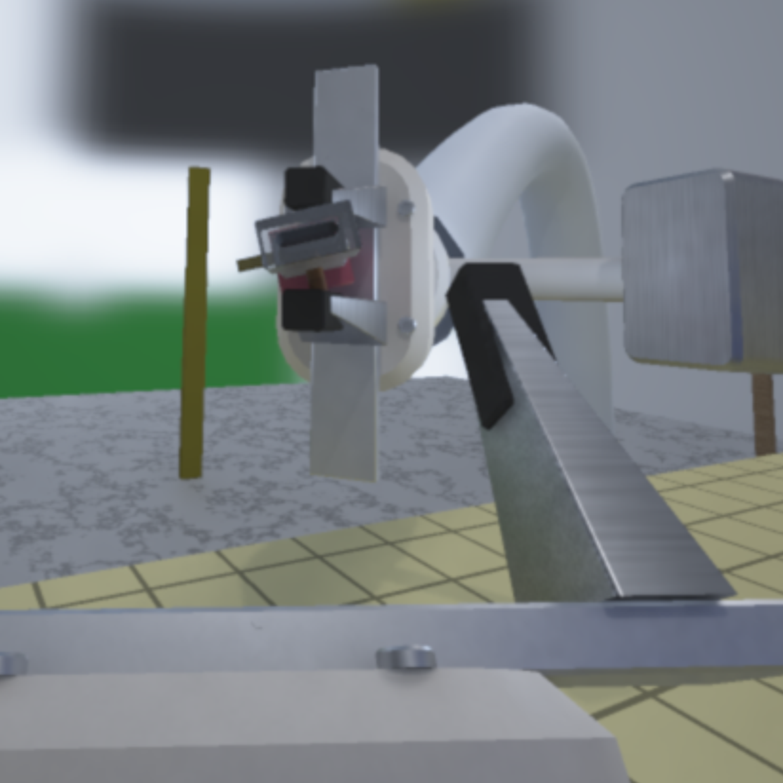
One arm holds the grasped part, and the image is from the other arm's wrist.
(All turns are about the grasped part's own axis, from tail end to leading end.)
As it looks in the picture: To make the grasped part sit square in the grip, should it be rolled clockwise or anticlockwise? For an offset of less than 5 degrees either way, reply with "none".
Clockwise
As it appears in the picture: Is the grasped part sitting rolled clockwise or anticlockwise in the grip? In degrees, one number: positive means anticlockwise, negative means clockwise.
13.7
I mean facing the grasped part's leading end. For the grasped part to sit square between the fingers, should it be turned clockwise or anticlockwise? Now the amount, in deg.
Clockwise, 13.7 degrees
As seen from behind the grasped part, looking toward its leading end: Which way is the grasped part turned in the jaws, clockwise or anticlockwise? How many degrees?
Clockwise, 13.7 degrees
